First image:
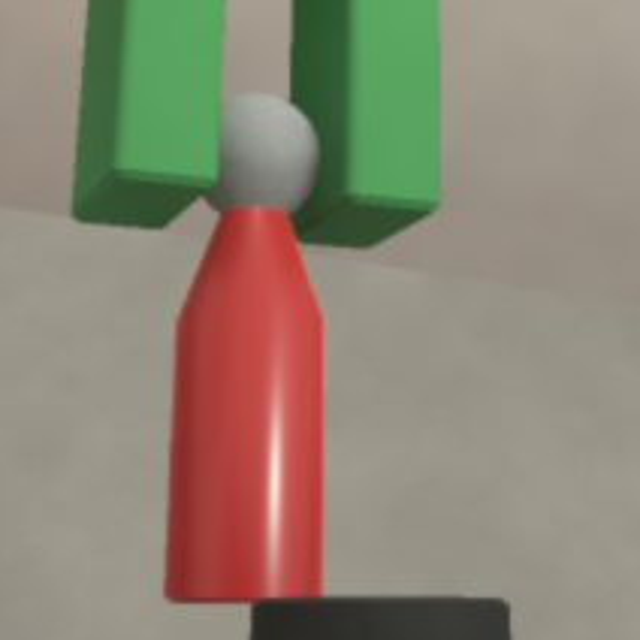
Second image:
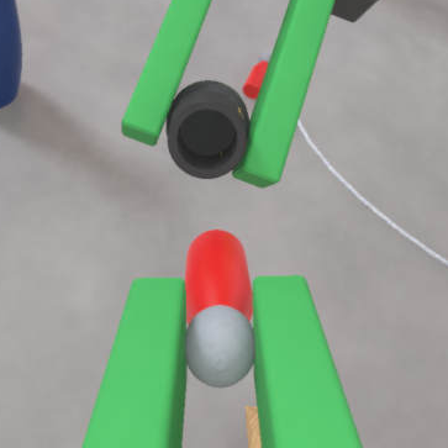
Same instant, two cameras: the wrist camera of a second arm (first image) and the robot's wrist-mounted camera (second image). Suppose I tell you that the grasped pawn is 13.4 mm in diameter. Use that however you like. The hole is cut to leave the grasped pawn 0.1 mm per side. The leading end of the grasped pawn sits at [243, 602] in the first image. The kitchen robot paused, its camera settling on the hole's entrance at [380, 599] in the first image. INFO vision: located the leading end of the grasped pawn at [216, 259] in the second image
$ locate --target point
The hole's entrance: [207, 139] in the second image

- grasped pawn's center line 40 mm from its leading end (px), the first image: [255, 141]
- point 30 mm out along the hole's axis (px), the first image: [380, 182]
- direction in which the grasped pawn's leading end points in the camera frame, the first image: [0.00, 0.94, -0.34]
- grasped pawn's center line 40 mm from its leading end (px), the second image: [220, 350]
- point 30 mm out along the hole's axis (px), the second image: [205, 176]
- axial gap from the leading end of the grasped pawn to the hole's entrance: 0.4 mm
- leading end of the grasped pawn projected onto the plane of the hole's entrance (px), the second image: [216, 258]
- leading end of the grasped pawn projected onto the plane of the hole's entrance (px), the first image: [243, 607]

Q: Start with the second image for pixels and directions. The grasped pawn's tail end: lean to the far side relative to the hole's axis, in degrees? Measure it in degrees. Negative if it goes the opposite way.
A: -2

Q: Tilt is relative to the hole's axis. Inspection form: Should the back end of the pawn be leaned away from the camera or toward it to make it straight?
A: The back end should be leaned 2° away from the camera.

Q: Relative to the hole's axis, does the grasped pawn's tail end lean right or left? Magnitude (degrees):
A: right, 1 deg

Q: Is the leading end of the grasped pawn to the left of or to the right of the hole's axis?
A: right

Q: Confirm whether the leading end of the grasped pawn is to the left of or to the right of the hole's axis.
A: right

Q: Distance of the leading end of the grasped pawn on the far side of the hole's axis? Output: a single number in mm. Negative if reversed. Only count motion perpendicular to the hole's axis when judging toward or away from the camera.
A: 26.7

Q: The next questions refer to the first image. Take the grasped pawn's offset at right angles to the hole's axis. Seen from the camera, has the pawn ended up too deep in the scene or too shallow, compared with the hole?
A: Too deep

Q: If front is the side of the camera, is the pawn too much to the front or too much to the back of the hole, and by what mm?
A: Too much to the back, 24.8 mm.
